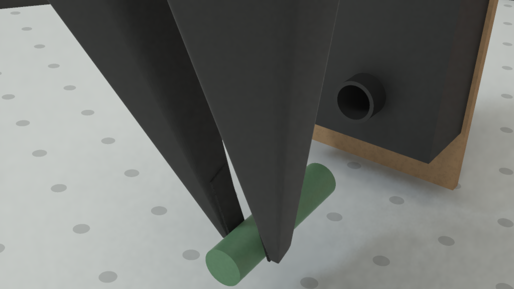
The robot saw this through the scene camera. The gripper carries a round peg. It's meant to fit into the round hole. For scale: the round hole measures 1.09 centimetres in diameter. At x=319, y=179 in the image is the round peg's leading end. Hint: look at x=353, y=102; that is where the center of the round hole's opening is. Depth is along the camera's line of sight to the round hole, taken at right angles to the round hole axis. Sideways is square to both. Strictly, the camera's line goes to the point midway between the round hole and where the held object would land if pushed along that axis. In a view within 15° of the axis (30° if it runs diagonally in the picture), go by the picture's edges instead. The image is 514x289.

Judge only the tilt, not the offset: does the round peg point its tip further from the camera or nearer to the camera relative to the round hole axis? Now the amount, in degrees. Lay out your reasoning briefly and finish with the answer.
Tip at x=319, y=179
30 mm back along its center line: x=257, y=236
If it were straight, that would be at x=257, y=227
The difference has a component of 5.7 px further from the camera
At about 2.83 px/mm, that's 5.7 / 2.83 = 2.0 mm
Its rear end leans asin(2.0 / 30) = 4° that way, so its tip points nearer to the camera
=> Nearer, 4 degrees

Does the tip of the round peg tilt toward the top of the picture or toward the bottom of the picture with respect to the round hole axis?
Up
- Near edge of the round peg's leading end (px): x=330, y=171
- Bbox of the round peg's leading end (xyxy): [304, 162, 335, 195]
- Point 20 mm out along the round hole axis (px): x=319, y=125
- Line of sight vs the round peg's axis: 44 degrees
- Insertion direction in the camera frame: [0.57, -0.36, 0.74]
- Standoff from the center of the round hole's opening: 27.0 mm
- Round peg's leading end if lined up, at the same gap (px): x=306, y=134
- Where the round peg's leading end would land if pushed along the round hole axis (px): x=364, y=143
